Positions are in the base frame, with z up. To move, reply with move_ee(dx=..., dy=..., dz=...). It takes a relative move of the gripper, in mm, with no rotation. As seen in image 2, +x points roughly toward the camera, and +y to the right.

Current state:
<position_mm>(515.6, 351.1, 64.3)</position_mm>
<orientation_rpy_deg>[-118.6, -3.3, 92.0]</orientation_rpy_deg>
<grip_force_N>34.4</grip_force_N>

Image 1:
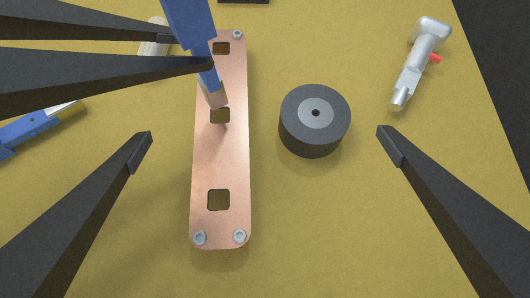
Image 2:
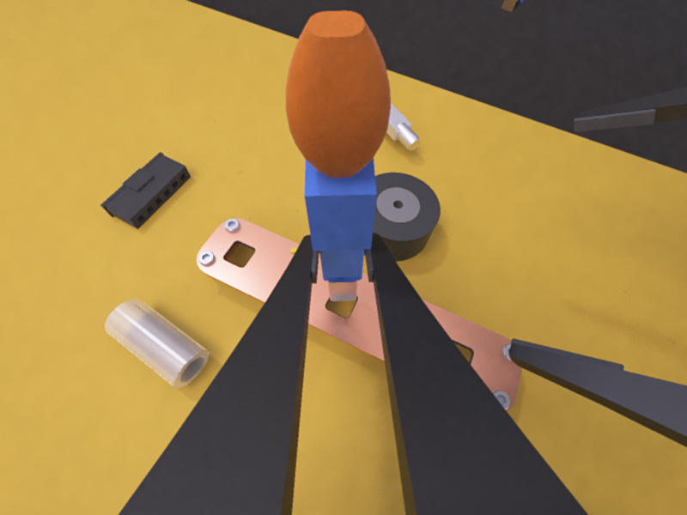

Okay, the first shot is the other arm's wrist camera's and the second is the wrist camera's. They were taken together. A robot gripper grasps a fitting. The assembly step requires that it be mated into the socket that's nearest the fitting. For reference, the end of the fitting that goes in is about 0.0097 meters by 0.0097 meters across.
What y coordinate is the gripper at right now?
351.1 mm
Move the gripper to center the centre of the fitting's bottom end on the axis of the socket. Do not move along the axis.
move_ee(dx=0.1, dy=0.2, dz=0.0)
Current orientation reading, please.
[-118.6, -3.3, 92.0]
